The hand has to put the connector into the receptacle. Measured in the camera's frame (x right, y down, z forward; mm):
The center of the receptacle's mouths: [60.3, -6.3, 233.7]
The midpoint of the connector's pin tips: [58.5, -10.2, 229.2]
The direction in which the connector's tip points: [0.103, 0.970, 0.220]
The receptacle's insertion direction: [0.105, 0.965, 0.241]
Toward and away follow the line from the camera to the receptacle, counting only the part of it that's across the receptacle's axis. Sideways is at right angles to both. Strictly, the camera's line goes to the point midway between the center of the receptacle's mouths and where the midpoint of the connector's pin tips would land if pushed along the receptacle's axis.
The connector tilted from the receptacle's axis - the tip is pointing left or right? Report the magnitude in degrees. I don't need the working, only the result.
0°

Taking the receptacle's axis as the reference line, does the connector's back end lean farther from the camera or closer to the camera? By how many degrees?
1° farther

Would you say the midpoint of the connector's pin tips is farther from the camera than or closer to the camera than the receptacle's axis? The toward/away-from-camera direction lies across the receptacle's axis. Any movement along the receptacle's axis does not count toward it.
Closer

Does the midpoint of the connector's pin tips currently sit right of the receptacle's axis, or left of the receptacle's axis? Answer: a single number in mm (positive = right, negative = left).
-0.5
